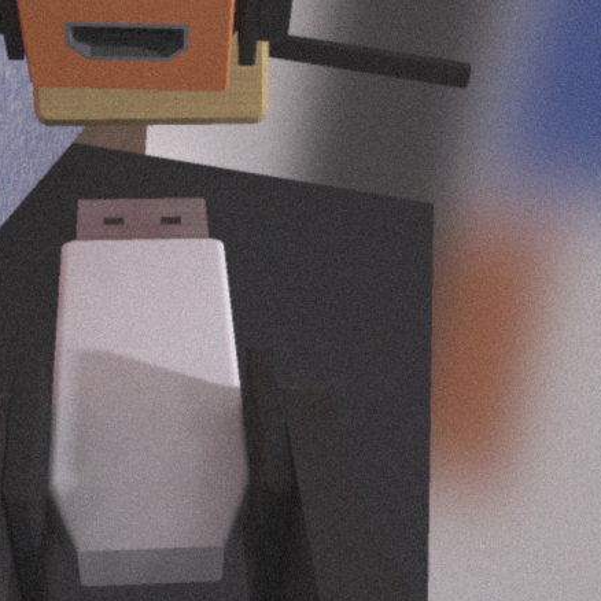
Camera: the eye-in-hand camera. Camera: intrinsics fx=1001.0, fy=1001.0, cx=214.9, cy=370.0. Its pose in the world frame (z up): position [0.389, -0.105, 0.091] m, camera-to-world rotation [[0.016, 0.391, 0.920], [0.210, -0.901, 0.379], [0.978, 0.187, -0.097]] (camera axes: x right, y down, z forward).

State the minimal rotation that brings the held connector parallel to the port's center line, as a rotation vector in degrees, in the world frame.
[4, 3, 14]
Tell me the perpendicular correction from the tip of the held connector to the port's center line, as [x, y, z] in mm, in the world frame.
[0.4, -0.6, -2.7]
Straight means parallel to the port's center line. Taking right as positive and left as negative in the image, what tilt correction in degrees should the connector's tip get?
2°
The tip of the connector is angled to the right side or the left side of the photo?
It is angled to the left side.
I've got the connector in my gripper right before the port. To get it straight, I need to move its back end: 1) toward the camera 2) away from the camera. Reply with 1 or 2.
2
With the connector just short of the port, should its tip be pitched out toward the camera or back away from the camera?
Out toward the camera
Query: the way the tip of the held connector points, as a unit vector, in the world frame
[0.37, 0.89, -0.27]
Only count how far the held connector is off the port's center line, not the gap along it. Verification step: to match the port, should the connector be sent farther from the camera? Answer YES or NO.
YES
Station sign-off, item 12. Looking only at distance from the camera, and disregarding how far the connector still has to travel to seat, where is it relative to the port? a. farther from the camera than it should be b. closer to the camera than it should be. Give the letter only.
b
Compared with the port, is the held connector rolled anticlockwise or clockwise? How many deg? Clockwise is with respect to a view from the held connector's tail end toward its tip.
0°
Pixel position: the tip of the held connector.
[142, 214]
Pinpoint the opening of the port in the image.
[127, 42]
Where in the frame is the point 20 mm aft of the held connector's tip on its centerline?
[145, 335]
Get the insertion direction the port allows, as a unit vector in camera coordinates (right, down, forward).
[-0.01, -0.87, 0.50]
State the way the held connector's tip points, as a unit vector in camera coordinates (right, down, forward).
[-0.07, -0.71, 0.70]
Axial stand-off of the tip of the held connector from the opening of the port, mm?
28.1 mm
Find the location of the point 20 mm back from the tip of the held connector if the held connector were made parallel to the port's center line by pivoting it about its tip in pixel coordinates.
[136, 367]
